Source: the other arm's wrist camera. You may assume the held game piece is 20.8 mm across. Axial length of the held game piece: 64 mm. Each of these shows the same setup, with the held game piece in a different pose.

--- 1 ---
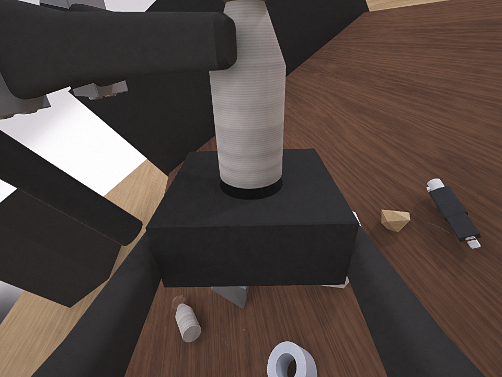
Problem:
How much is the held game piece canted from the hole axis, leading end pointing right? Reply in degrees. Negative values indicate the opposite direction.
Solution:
0.0
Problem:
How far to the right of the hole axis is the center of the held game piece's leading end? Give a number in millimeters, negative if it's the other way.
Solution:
0.0
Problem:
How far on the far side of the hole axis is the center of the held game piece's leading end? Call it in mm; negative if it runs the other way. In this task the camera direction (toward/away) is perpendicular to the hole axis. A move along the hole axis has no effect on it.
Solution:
0.0
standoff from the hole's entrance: 3.3 mm

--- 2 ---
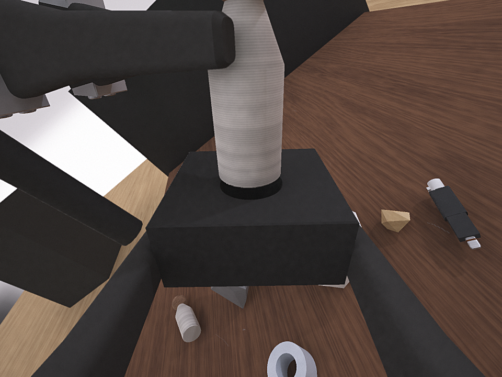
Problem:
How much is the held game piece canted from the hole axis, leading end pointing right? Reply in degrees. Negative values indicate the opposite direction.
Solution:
0.0
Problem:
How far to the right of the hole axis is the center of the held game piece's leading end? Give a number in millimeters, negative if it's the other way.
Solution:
-0.4
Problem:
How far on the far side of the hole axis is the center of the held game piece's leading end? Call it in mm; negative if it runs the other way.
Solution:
0.2
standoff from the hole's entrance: 3.6 mm

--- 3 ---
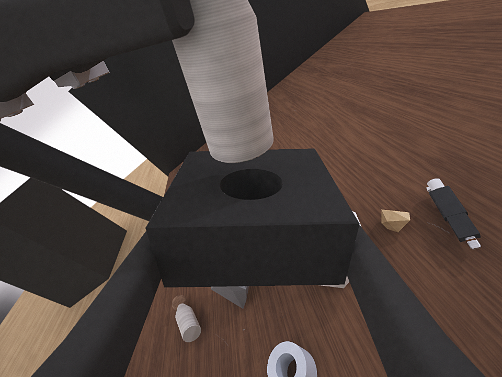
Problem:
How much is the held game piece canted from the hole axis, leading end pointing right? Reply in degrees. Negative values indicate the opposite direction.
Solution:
9.2
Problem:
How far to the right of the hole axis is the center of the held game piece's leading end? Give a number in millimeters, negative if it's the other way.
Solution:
-2.7
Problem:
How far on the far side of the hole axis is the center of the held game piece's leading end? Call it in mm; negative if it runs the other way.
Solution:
1.1
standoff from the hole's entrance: 13.3 mm

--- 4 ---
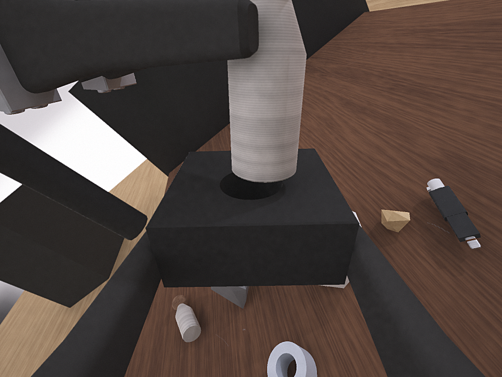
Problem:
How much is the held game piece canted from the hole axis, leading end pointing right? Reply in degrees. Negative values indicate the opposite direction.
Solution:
-1.5
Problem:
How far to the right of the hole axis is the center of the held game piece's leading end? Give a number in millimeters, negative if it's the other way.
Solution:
4.3
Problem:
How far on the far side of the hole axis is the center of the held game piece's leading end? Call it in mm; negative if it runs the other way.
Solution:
-2.0
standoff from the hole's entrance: 6.0 mm

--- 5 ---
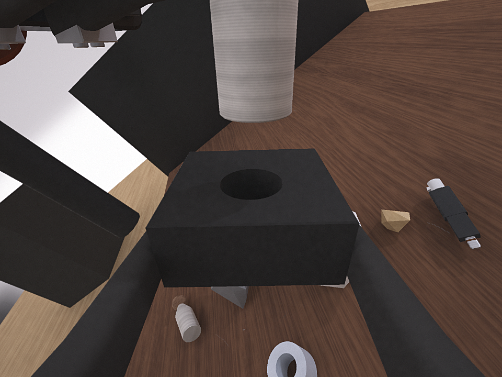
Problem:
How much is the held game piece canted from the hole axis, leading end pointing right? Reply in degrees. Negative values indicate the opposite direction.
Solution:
-0.2
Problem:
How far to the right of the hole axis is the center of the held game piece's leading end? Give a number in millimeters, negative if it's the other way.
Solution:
2.0
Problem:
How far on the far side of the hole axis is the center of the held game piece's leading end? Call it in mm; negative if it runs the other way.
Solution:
-1.4
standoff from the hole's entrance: 23.9 mm

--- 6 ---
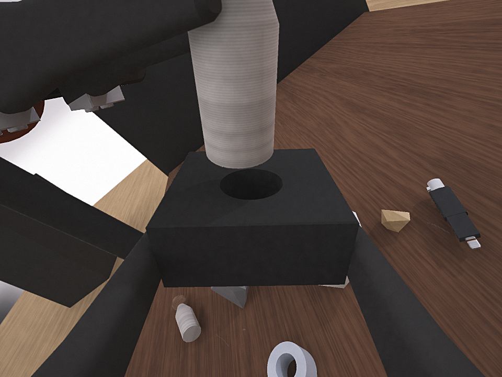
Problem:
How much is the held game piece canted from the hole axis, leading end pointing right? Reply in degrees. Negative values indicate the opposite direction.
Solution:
-0.4
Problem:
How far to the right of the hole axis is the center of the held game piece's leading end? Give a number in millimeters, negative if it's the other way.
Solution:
-3.2
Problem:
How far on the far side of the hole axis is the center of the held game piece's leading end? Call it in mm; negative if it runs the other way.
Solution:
-2.4
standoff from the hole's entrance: 12.8 mm

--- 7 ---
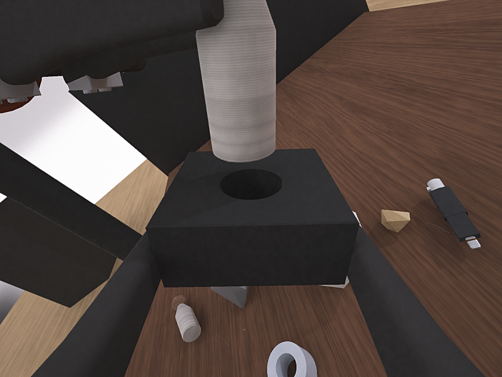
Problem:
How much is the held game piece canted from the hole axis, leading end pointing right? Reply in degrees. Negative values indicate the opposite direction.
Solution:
1.3
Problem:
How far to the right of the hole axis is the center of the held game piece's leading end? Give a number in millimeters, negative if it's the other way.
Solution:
-1.9
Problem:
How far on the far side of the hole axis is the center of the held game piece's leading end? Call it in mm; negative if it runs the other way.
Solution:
2.9
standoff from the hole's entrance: 11.3 mm

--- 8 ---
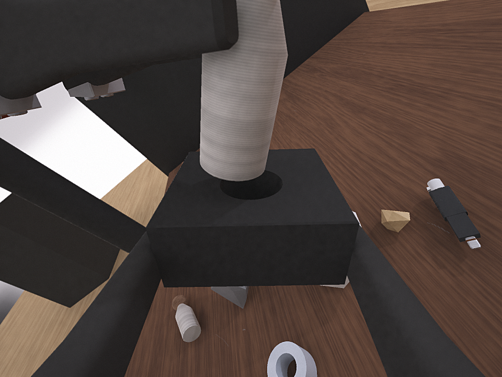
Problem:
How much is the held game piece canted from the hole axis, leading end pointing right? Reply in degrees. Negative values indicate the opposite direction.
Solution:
-9.4
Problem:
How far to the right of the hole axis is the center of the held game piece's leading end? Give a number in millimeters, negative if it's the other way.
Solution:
-5.8
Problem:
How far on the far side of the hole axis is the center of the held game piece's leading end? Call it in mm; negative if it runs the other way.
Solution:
-2.2
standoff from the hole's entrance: 8.5 mm
